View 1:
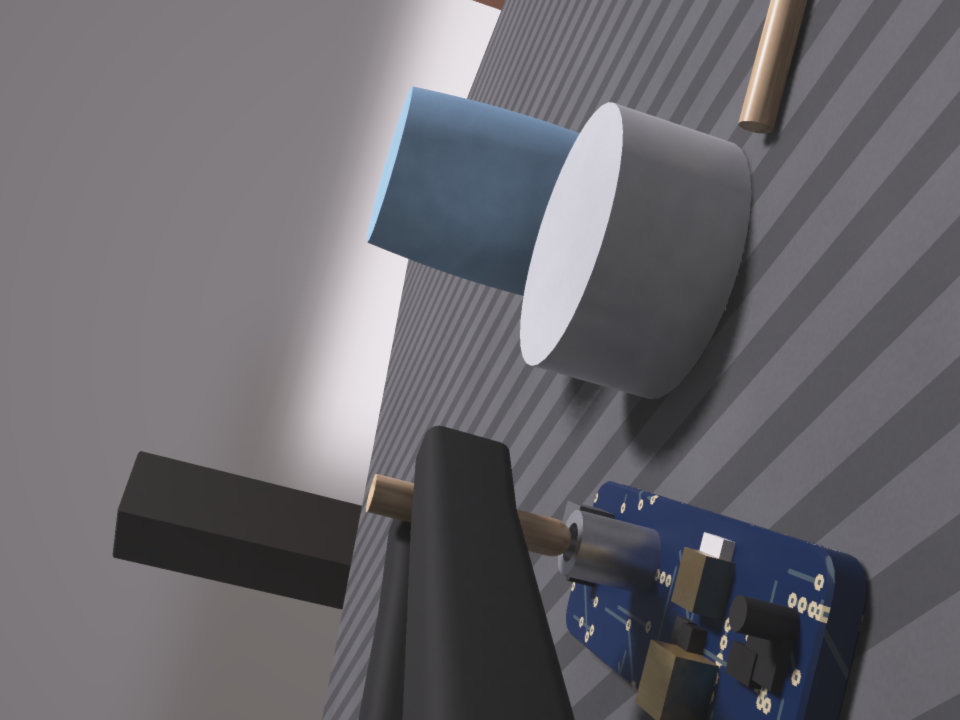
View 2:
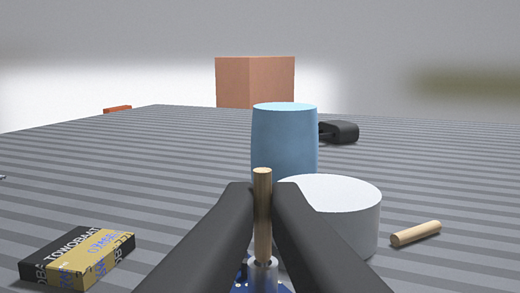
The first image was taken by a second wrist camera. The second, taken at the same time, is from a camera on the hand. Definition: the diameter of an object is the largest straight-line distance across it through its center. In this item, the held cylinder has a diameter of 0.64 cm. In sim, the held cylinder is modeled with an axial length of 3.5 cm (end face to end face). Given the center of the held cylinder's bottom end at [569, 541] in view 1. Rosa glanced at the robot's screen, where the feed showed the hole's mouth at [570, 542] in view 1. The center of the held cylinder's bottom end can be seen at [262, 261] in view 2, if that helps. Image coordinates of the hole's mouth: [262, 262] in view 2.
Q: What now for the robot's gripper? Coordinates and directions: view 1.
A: It's lined up and straight, so slide it straight in.
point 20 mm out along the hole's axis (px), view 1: [458, 514]
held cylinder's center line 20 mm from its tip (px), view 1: [457, 514]
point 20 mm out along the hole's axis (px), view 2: [262, 210]
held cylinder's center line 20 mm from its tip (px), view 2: [262, 210]
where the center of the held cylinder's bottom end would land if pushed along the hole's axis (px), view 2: [262, 262]
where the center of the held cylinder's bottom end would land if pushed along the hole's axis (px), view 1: [570, 541]
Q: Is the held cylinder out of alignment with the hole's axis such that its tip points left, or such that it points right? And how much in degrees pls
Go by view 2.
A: right, 0.3°
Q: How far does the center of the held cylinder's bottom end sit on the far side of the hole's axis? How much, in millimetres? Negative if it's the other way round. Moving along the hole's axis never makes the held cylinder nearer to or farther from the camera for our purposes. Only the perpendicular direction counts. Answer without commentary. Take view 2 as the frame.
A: 0.0
